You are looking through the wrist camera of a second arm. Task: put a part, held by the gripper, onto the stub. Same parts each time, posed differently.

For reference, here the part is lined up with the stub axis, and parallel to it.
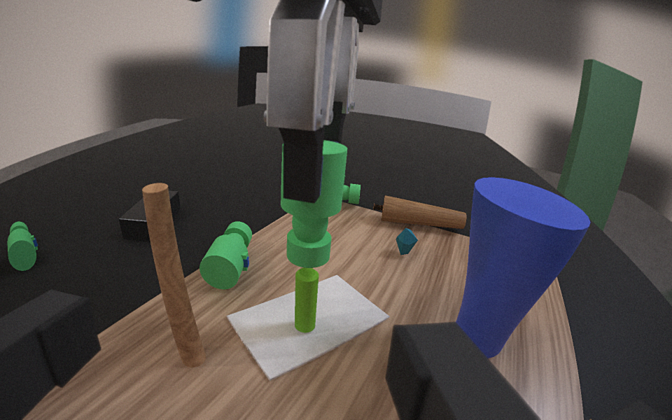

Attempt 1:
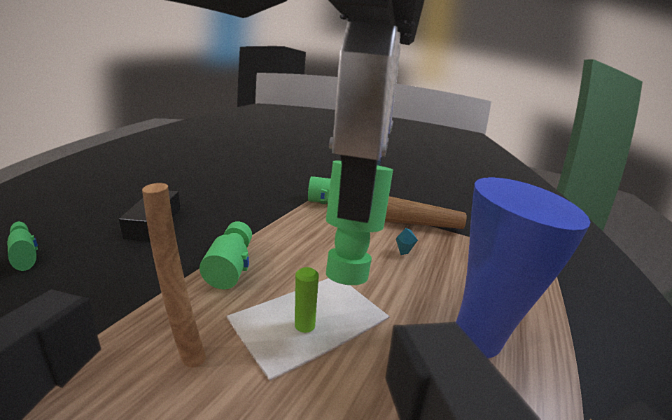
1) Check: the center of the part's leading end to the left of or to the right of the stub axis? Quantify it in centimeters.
Right, 2.26 cm
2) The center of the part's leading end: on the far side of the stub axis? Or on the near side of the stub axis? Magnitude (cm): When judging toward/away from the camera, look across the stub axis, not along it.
Near side, 0.37 cm
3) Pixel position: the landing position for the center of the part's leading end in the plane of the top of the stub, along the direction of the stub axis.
(346, 279)

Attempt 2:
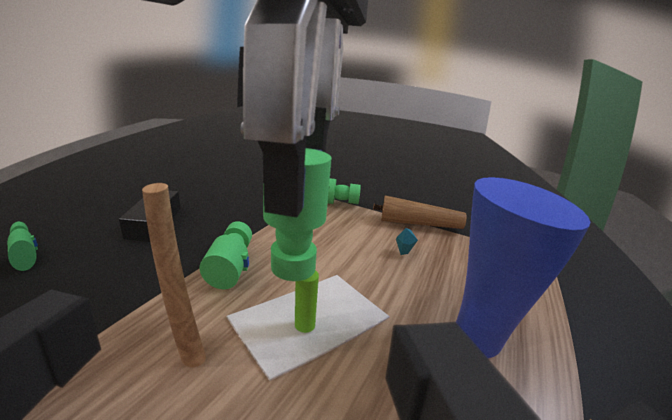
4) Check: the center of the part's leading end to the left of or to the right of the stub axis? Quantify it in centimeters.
Left, 0.79 cm
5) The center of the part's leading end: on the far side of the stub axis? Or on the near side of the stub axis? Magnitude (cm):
Near side, 0.80 cm
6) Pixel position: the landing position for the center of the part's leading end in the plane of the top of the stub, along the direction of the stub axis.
(293, 279)
